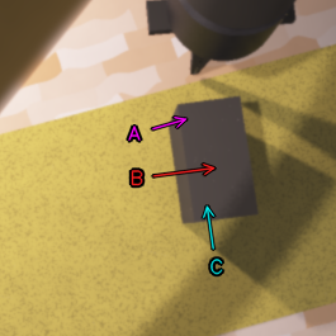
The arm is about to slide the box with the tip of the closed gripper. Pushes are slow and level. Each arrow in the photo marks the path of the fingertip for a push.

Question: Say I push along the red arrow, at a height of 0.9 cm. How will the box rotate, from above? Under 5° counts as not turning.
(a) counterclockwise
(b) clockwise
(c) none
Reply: c
